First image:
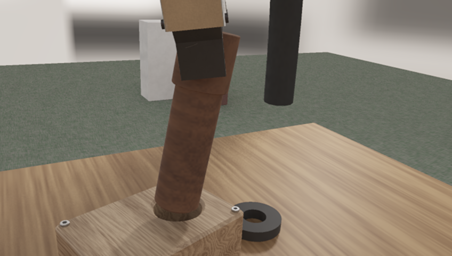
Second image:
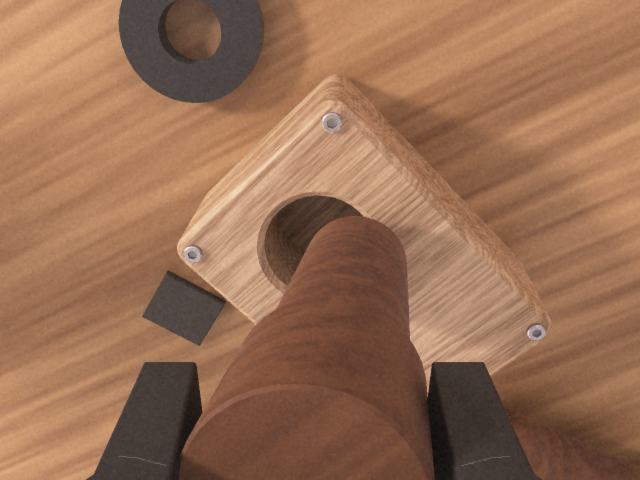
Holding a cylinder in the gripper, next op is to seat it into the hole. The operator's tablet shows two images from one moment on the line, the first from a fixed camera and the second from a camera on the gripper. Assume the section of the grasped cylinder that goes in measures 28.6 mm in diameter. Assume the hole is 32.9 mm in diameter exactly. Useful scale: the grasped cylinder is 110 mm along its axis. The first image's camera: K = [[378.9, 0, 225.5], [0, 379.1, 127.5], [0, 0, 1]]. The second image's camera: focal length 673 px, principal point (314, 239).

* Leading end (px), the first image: (176, 203)
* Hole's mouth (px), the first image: (177, 205)
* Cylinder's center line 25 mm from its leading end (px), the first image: (183, 167)
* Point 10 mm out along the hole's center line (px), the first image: (178, 192)
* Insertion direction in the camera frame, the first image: [-0.05, 0.94, 0.34]
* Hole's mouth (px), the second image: (319, 250)
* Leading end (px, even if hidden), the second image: (356, 264)
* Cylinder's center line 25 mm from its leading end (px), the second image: (349, 292)
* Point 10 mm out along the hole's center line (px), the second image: (317, 265)
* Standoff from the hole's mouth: 8.7 mm
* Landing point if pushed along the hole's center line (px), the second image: (356, 251)
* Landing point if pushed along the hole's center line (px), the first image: (176, 214)

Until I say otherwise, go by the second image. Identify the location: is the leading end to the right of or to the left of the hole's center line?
Right

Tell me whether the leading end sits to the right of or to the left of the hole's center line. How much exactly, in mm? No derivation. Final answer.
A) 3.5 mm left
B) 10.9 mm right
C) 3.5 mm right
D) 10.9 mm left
B

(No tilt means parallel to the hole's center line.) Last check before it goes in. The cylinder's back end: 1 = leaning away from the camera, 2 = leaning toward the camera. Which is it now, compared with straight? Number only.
2
